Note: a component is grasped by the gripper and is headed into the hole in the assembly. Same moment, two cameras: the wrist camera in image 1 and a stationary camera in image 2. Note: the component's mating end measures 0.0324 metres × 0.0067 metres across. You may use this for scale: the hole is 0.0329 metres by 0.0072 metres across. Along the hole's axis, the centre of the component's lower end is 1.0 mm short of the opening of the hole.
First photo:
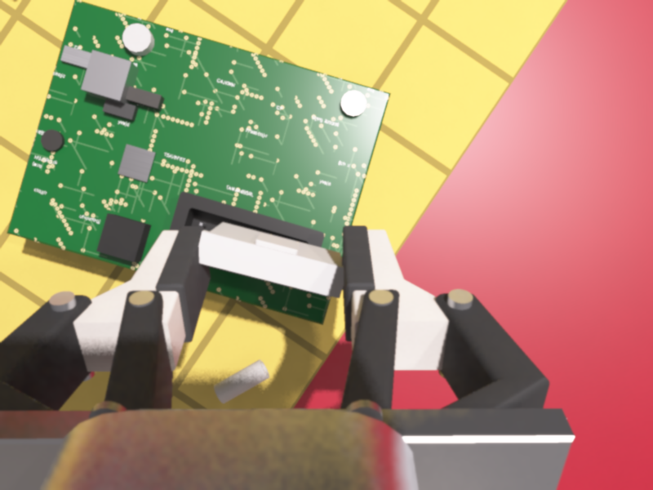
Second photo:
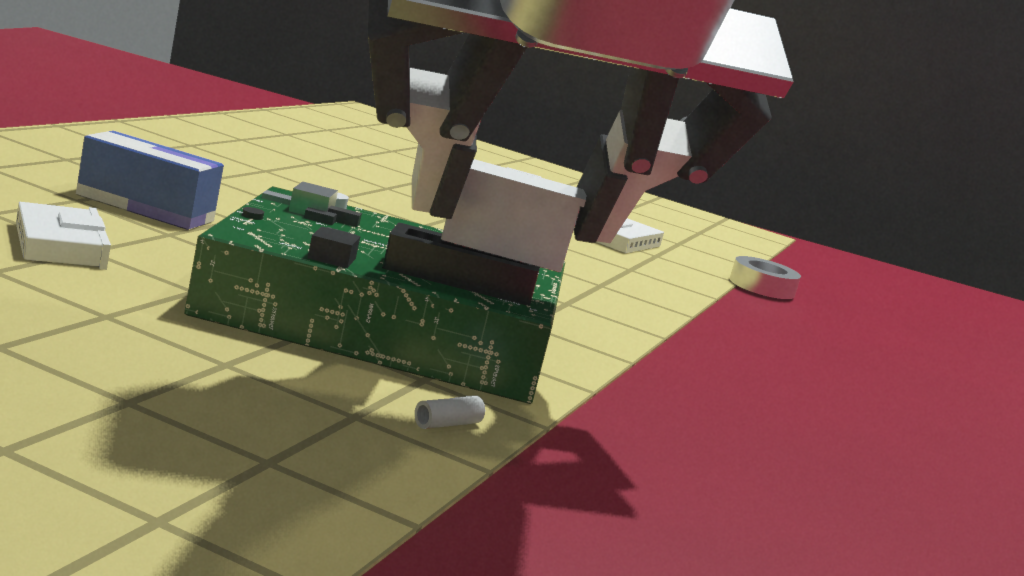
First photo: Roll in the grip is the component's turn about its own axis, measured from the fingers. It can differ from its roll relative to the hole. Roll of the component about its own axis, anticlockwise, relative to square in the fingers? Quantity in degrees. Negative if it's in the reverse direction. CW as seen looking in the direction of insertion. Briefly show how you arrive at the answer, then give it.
Across its leading end, its midline runs from [218, 234] to [338, 264]
Square in the fingers, that would run from [217, 249] to [340, 249]
So it's rolled about 15° clockwise
Answer: -15
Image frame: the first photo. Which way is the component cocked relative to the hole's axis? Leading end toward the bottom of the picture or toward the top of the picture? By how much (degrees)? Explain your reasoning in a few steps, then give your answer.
Leading end at [278, 249]
20 mm back along its center line: [272, 264]
If it were straight, that would be at [273, 250]
The difference has a component of 13.8 px toward the bottom of the picture
At about 4.37 px/mm, that's 13.8 / 4.37 = 3.2 mm
Its tail end leans asin(3.2 / 20) = 9° that way, so its leading end points toward the top of the picture
Answer: 9 degrees up
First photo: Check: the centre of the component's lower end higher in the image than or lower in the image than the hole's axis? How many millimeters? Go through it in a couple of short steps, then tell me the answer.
Leading end at [278, 249], hole at [245, 237]
Gap along the axis ≈ 1.0 mm
Pushed straight in, it lands at [278, 249]
Its miss has a component of 12.0 px toward the bottom of the picture
Scale that way ≈ 3.78 px/mm
Offset = 12.0 / 3.78 = 3.2 mm
Answer: 3.2 mm lower
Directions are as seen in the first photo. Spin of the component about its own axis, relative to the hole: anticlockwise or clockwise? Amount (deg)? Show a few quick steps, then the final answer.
Across its leading end, its midline runs from [218, 234] to [338, 264]
Matched to the hole, that would run from [219, 232] to [337, 266]
So it's rolled about 2° anticlockwise
Answer: 2 degrees anticlockwise
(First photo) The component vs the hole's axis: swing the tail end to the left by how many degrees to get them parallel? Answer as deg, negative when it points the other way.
-1
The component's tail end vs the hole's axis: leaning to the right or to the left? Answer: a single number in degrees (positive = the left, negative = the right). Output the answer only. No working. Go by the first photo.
1
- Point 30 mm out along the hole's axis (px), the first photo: [229, 235]
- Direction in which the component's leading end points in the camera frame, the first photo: [0.00, -0.17, 0.99]
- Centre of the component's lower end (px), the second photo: [502, 252]
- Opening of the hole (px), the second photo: [467, 246]
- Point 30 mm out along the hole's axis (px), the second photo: [493, 136]
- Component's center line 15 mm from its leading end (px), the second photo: [516, 200]
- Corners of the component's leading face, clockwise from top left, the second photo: [444, 230], [562, 263], [560, 273], [440, 240]
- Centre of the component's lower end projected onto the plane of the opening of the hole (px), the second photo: [501, 255]
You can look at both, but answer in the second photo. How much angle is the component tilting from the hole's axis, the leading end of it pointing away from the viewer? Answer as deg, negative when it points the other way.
9
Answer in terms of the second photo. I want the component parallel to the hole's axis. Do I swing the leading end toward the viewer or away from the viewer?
Toward
